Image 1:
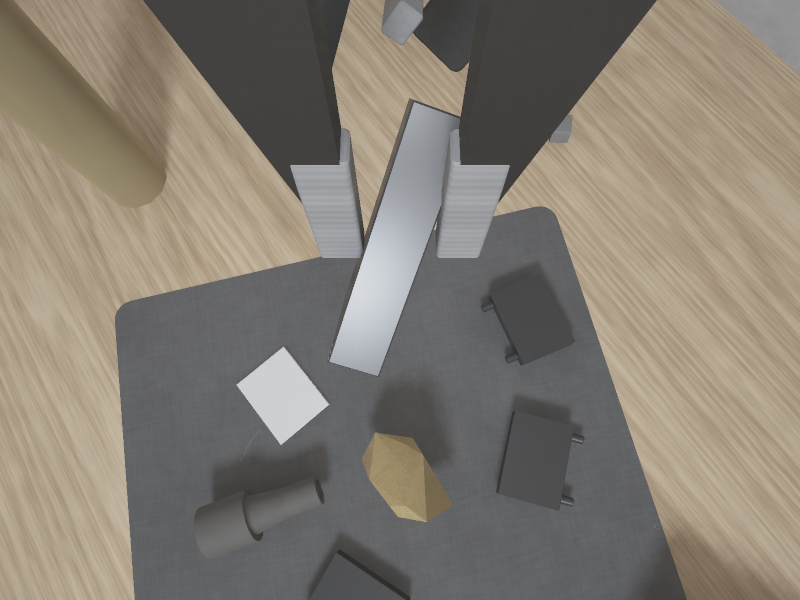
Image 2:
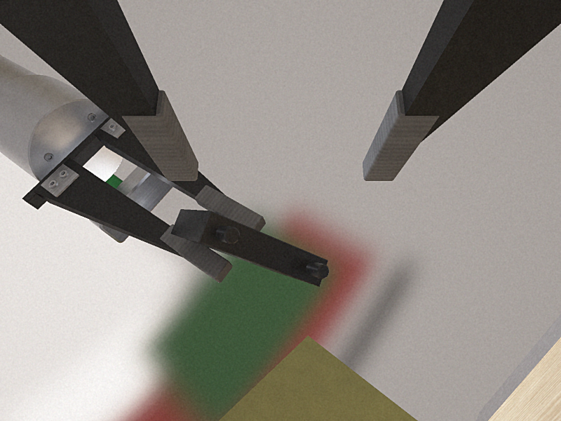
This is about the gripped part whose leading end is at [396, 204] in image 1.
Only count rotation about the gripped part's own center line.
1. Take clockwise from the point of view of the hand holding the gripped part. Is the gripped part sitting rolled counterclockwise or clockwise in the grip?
clockwise

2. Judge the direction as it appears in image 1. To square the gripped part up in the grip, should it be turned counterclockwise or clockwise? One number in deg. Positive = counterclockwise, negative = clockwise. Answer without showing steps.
19

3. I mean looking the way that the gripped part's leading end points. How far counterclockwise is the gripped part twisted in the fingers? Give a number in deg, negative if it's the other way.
-19
